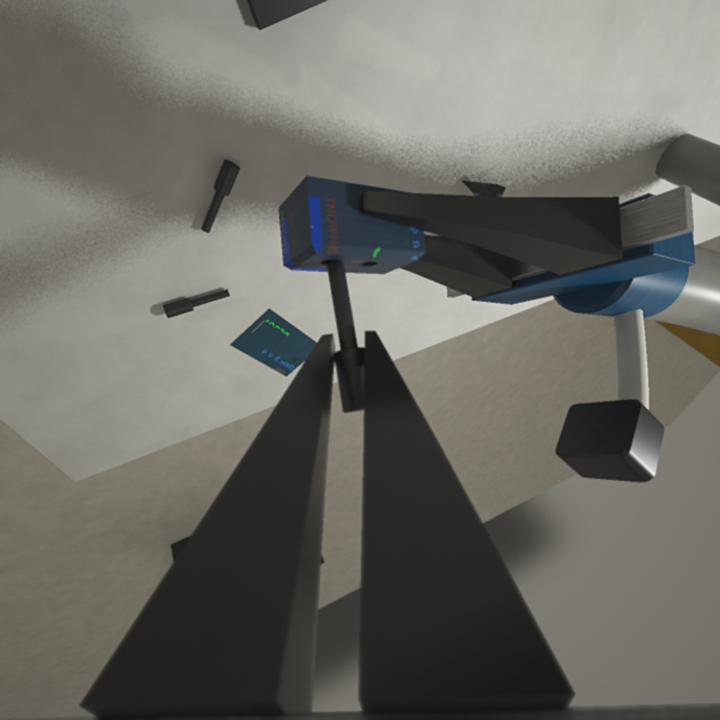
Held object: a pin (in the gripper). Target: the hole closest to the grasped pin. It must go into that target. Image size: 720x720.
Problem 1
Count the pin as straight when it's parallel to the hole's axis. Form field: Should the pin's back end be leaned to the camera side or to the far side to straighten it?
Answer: The back end should be leaned 7° to the far side.
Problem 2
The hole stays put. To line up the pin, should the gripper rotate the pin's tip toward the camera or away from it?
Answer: Rotate the tip 7° toward the camera.
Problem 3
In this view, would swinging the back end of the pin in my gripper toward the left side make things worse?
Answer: No
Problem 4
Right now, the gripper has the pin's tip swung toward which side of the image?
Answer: Left
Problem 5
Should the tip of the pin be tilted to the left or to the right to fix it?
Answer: The tip should be tilted to the right.
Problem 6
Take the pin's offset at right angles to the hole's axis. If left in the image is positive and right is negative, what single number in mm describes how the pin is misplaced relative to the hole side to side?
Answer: -1.7 mm
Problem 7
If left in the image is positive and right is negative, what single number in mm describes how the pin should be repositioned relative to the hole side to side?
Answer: +1.7 mm
